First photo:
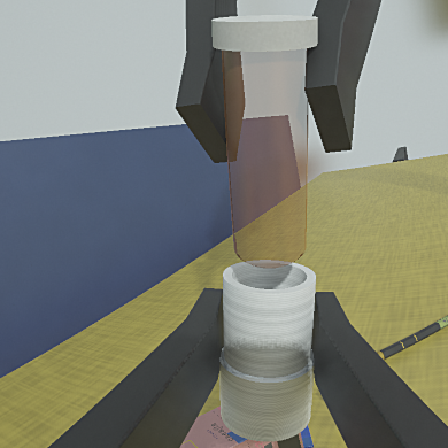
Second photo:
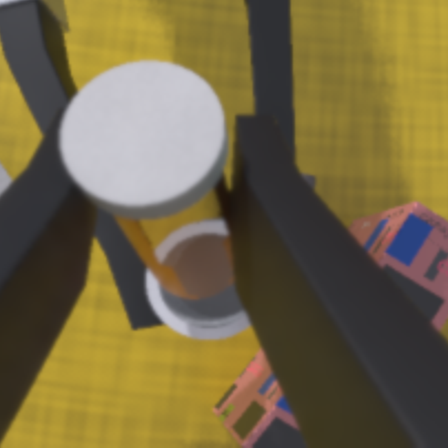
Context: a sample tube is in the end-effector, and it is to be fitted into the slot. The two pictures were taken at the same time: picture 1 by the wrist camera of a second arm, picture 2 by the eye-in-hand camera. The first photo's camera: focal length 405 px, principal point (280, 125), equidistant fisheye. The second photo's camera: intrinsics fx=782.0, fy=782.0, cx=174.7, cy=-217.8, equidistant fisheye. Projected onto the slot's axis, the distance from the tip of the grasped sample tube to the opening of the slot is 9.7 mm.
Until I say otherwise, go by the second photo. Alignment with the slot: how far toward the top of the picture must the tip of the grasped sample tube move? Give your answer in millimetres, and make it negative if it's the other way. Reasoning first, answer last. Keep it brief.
Leading end at (197, 256), slot at (209, 280)
Gap along the axis ≈ 9.7 mm
Pushed straight in, it lands at (202, 255)
Its miss has a component of 25.2 px toward the top of the picture
Scale that way ≈ 4.59 px/mm
Offset = 25.2 / 4.59 = 5.5 mm
=> -5.5

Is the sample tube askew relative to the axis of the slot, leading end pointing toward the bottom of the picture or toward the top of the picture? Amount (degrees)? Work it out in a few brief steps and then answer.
Leading end at (197, 256)
50 mm back along its center line: (151, 153)
If it were straight, that would be at (159, 261)
The difference has a component of 109.7 px toward the top of the picture
At about 6.93 px/mm, that's 109.7 / 6.93 = 15.8 mm
Its tail end leans asin(15.8 / 50) = 18° that way, so its leading end points toward the bottom of the picture
=> down, 18°

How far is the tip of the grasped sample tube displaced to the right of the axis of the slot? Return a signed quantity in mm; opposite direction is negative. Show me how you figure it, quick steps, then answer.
Leading end at (197, 256), slot at (209, 280)
Gap along the axis ≈ 9.7 mm
Pushed straight in, it lands at (202, 255)
Its miss has a component of 6.6 px left
Scale that way ≈ 4.88 px/mm
Offset = 6.6 / 4.88 = 1.4 mm
=> -1.4
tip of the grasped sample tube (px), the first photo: (270, 248)
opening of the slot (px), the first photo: (269, 274)
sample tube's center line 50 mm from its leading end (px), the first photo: (265, 53)
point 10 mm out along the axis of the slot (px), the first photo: (270, 241)
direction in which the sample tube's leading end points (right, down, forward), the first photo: [0.01, 0.95, 0.32]
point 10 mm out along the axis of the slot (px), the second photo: (204, 283)
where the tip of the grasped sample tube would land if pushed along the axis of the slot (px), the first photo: (269, 282)
